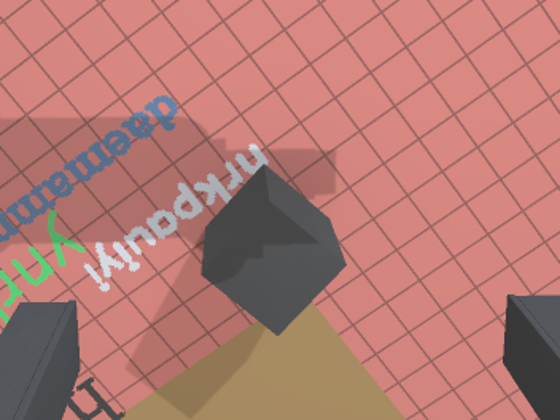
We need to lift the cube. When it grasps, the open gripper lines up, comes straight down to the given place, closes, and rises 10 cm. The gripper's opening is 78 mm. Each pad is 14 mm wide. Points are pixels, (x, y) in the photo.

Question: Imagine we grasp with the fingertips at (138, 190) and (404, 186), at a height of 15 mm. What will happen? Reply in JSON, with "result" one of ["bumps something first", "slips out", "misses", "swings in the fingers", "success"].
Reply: {"result": "slips out"}
